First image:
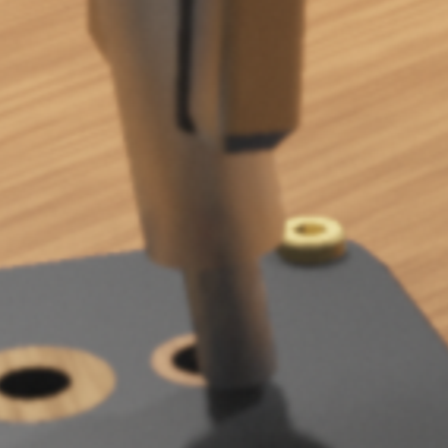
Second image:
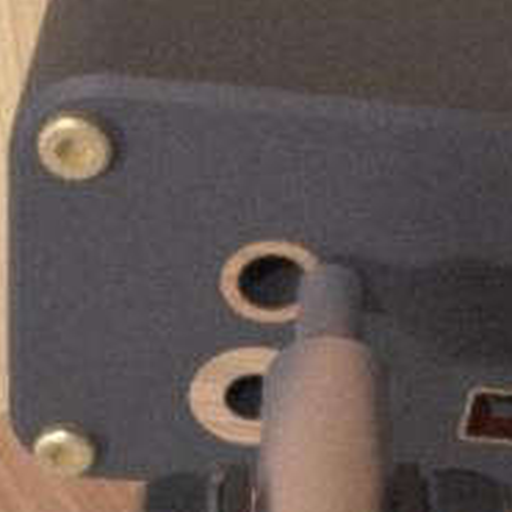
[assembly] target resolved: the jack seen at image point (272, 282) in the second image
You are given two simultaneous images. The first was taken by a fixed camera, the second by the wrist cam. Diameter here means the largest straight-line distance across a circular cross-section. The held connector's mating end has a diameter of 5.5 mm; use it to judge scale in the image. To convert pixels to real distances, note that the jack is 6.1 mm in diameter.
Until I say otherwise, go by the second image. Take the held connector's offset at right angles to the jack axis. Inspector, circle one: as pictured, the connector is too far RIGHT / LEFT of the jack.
Right
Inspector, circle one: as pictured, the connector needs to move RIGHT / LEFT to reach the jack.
Left
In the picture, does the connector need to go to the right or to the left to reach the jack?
It needs to go to the left.
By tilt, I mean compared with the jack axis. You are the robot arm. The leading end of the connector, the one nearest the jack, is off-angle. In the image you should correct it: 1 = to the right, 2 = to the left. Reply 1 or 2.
2
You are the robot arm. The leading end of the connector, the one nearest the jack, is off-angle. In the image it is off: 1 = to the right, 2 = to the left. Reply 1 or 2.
1
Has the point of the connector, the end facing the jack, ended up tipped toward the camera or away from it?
Toward the camera
